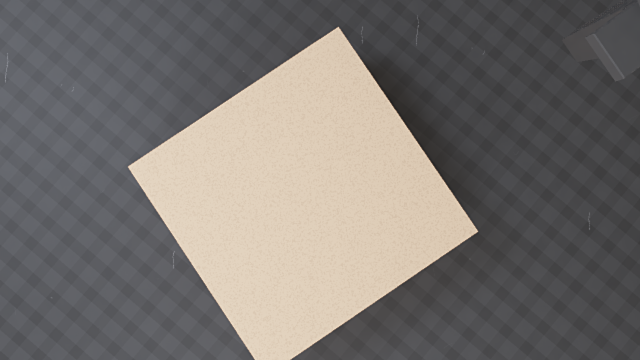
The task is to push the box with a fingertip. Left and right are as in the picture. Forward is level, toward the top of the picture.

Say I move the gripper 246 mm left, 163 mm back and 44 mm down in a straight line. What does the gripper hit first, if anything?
Nothing
